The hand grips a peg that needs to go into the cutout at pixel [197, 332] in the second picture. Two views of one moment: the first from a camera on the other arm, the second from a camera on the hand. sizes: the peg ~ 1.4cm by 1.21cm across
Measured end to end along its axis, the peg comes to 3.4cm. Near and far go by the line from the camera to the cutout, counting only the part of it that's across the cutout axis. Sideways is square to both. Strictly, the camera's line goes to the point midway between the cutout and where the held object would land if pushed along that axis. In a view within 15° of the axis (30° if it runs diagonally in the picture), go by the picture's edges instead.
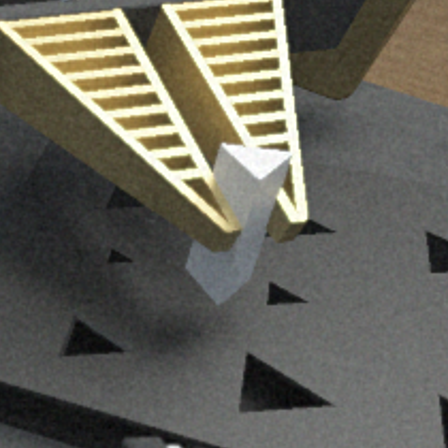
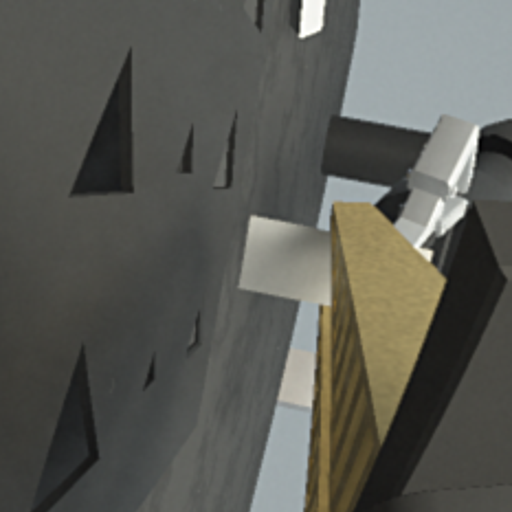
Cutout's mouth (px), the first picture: x=89, y=339
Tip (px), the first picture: x=217, y=283
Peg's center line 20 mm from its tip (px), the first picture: x=240, y=213
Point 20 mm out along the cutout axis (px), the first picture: x=103, y=270
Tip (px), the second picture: x=247, y=247
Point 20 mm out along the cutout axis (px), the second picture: x=283, y=351
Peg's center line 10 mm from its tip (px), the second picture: x=299, y=257
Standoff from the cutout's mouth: 10 mm
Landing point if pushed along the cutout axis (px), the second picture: x=195, y=236
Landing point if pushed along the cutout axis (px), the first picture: x=207, y=319
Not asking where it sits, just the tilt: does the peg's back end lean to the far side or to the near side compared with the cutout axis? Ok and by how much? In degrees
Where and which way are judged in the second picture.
Far side, 3°
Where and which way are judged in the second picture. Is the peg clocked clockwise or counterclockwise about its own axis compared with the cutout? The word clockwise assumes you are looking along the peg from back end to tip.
Counterclockwise
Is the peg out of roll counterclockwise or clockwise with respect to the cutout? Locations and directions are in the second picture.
Counterclockwise
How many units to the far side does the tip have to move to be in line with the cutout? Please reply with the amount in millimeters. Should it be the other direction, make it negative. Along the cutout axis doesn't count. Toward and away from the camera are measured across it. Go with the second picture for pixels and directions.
23
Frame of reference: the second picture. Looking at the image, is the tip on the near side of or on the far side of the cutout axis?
Near side
